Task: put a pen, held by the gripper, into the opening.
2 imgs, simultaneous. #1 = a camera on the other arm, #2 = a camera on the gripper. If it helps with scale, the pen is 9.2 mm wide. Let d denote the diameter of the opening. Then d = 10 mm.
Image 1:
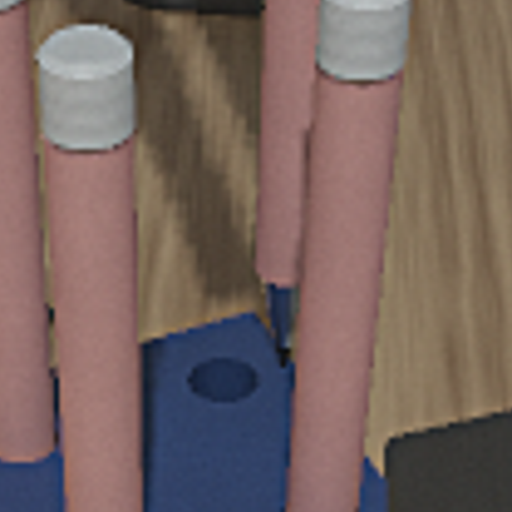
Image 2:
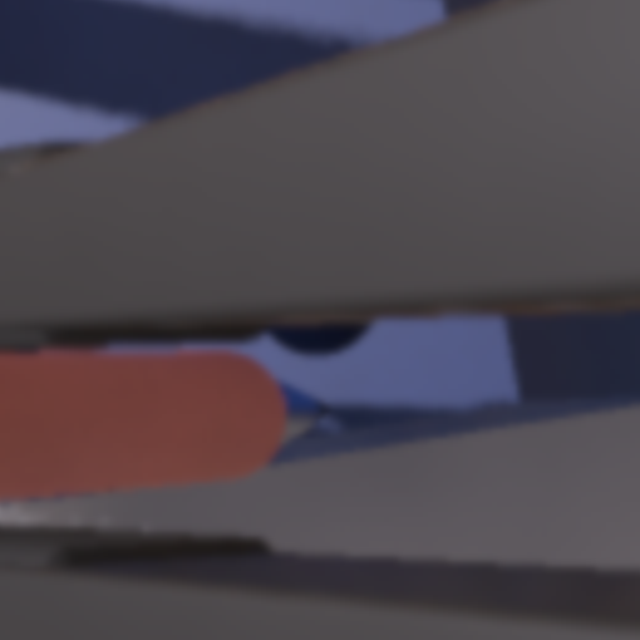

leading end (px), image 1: (282, 366)
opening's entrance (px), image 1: (223, 380)
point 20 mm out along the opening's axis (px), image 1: (226, 259)
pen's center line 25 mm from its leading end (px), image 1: (291, 212)
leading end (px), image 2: (325, 409)
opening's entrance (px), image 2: (316, 290)
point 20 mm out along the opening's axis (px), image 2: (191, 288)
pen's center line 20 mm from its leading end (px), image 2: (200, 416)
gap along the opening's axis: 0.0002 m
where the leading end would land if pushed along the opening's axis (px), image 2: (325, 409)
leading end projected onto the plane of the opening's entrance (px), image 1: (282, 367)

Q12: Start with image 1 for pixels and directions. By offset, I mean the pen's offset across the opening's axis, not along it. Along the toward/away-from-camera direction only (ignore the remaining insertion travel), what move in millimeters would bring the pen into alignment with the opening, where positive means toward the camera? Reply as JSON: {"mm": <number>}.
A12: {"mm": 3.2}

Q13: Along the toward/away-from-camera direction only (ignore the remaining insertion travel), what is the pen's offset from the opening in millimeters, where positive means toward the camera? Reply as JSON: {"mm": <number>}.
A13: {"mm": -3.2}
